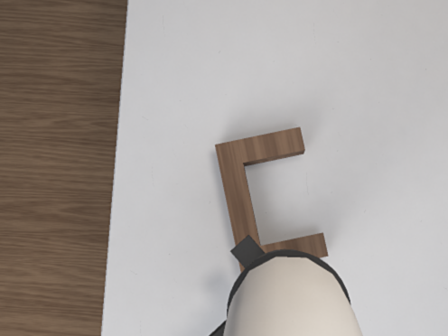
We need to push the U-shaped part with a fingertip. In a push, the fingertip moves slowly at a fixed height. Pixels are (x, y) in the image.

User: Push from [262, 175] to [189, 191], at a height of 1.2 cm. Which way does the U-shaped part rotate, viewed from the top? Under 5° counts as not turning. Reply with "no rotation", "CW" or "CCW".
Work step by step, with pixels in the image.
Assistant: In the image, it goes mostly left.
The center of mass is at [261, 203].
The push's line passes above the center of mass.
Pushing left, above the center of mass, turns it counterclockwise.
Answer: CCW
